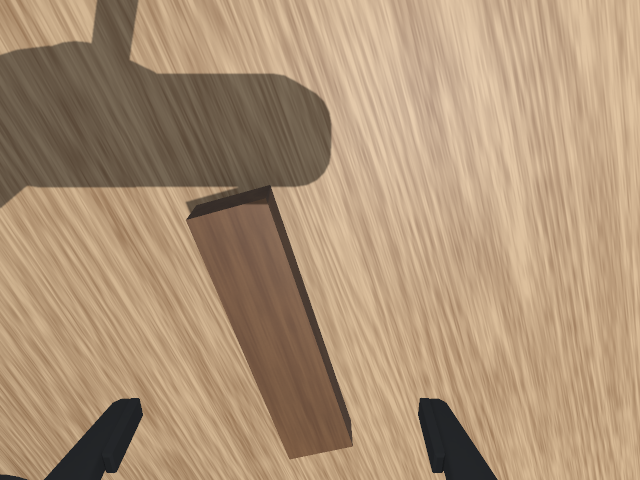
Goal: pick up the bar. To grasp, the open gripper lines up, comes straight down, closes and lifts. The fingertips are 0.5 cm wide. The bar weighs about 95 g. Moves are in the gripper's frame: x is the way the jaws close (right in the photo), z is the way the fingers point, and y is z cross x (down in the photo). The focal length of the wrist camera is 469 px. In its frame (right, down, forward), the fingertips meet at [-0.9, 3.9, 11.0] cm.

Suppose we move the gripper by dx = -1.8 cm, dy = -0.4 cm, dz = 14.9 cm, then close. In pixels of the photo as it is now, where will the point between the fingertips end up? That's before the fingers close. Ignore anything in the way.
[267, 190]

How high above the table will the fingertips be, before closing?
0.6 cm

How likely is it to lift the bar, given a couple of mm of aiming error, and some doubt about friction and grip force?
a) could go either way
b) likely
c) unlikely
c

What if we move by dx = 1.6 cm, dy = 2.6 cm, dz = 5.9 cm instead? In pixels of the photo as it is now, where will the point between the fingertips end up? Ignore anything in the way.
[338, 343]
